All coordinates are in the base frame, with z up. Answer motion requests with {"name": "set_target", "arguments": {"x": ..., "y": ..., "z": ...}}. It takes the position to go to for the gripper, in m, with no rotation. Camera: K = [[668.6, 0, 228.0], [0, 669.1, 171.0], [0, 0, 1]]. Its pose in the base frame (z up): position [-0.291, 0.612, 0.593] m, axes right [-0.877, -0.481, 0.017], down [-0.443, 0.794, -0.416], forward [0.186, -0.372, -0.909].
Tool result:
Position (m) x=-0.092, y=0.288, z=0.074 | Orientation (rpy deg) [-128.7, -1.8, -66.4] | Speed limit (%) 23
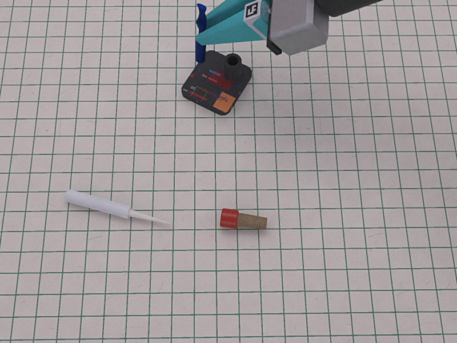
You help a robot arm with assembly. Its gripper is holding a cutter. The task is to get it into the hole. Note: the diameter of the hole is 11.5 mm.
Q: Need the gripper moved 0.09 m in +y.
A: {"name": "set_target", "arguments": {"x": -0.092, "y": 0.378, "z": 0.074}}

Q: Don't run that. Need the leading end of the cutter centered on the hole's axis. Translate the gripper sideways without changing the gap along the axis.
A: {"name": "set_target", "arguments": {"x": -0.120, "y": 0.272, "z": 0.074}}
